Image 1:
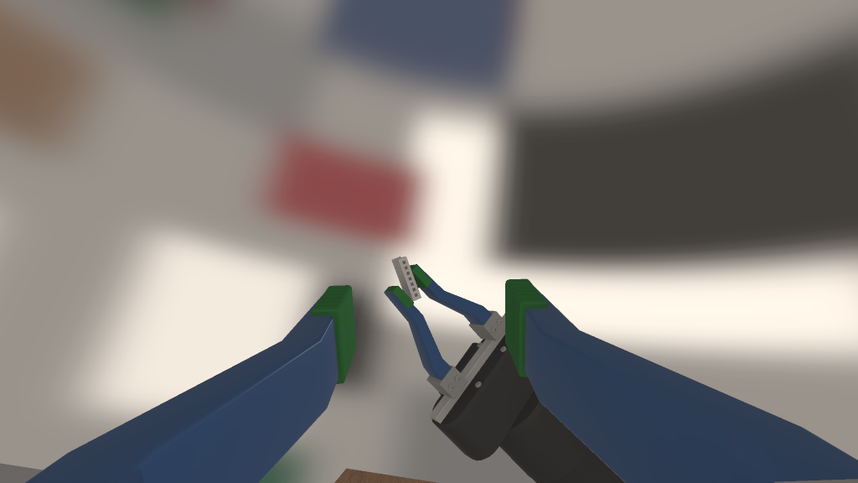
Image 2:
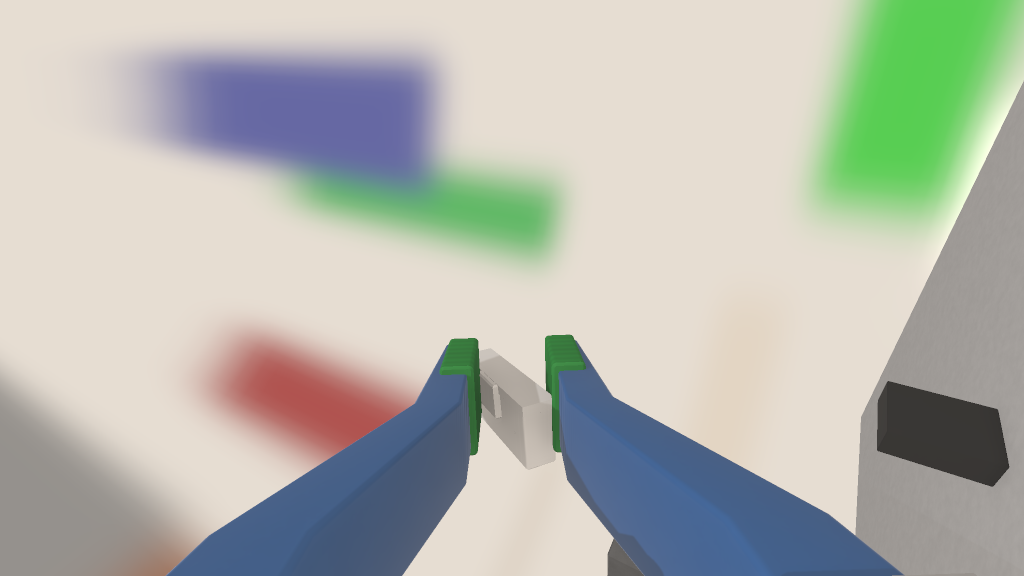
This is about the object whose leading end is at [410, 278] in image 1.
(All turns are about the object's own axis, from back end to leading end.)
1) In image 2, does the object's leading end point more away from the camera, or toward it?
away
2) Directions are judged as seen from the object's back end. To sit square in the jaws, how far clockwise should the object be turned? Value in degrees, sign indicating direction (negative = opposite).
24
